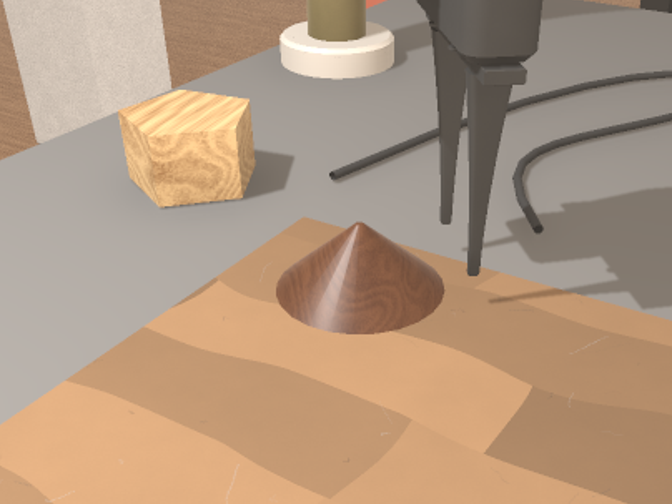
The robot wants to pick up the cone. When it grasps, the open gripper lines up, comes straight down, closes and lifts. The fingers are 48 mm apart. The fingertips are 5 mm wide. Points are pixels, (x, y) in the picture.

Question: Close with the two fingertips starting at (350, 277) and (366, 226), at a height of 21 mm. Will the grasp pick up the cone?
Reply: No
